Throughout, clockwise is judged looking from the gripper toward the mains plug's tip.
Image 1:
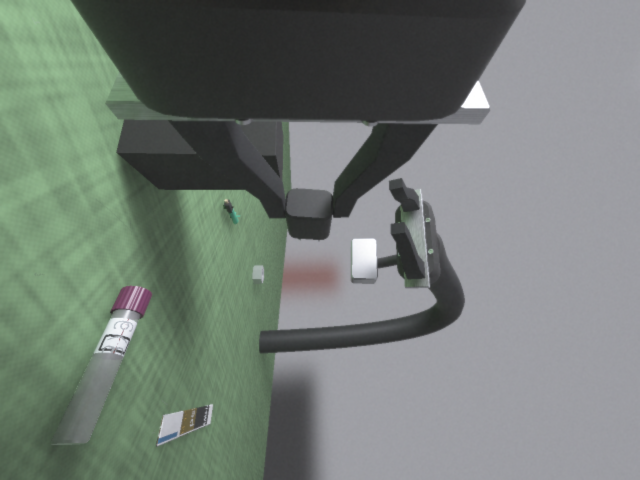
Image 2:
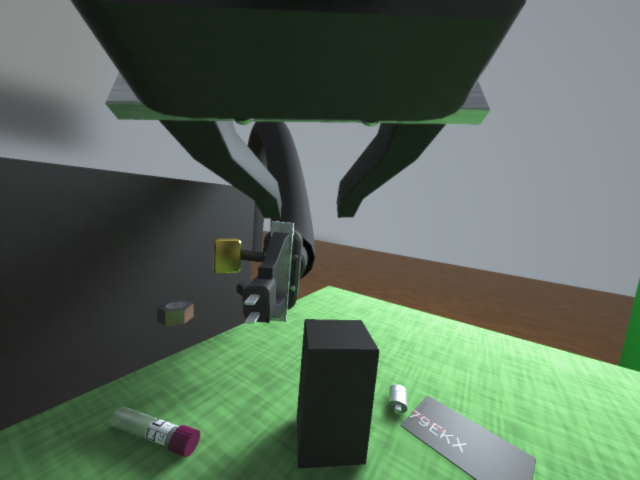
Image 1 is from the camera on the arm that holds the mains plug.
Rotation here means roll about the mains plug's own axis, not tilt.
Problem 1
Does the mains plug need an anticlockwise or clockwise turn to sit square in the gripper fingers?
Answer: anticlockwise

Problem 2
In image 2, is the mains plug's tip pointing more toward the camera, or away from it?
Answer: toward
